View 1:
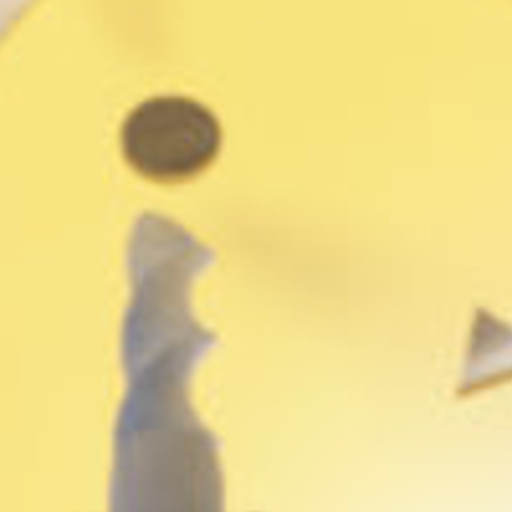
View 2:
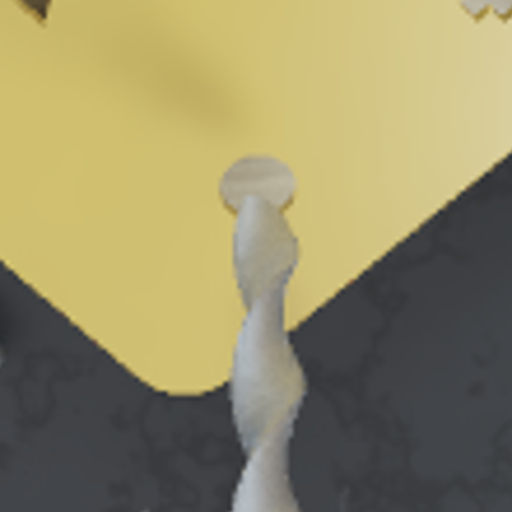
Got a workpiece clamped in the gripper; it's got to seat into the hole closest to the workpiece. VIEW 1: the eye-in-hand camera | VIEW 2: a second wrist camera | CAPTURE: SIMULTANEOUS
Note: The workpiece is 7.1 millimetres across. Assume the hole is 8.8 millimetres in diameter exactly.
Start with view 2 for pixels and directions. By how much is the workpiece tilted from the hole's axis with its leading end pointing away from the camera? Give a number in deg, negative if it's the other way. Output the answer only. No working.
-10

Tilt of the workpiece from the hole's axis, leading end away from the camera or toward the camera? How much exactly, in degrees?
10° toward

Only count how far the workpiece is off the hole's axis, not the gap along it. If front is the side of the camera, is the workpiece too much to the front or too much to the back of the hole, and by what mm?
Too much to the front, 3.3 mm.

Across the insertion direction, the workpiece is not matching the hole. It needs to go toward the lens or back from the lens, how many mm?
Back from the lens, 3.3 mm.

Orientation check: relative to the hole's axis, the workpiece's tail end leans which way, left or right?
left

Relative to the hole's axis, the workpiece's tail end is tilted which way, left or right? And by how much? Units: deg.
3° left

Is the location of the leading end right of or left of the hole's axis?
right

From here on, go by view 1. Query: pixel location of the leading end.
x=171, y=240

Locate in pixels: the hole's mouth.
x=171, y=140

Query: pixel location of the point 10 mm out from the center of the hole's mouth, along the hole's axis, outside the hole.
x=169, y=198

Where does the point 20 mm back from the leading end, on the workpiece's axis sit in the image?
x=169, y=332

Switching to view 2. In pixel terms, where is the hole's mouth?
x=258, y=189

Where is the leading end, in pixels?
x=266, y=215

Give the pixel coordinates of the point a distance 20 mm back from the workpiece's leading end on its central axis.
x=267, y=359

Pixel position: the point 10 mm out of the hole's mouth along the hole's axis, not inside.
x=262, y=237

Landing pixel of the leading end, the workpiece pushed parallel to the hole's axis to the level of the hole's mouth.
x=261, y=163

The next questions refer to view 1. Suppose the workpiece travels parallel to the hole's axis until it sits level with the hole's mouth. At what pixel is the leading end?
x=173, y=175
